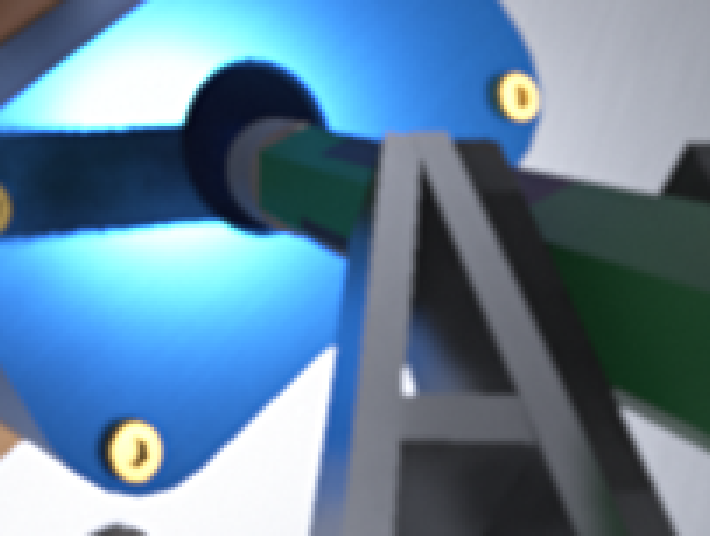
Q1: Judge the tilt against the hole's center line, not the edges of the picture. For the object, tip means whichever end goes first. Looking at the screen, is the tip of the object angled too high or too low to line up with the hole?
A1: Too high

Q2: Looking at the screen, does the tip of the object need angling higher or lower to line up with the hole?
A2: Lower

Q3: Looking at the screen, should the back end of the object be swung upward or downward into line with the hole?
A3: upward

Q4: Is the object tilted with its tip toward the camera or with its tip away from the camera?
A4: It's tilted 18.1° with its tip away from the camera.

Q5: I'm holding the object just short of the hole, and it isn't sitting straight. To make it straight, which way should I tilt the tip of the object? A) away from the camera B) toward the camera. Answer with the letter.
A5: B

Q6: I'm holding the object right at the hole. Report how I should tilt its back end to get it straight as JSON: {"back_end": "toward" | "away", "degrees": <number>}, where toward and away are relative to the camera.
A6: {"back_end": "away", "degrees": 18.1}

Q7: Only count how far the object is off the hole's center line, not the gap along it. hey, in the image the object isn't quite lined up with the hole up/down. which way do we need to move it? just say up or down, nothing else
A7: up

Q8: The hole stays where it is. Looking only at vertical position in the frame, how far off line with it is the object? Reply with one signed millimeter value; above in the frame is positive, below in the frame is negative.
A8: -2 mm
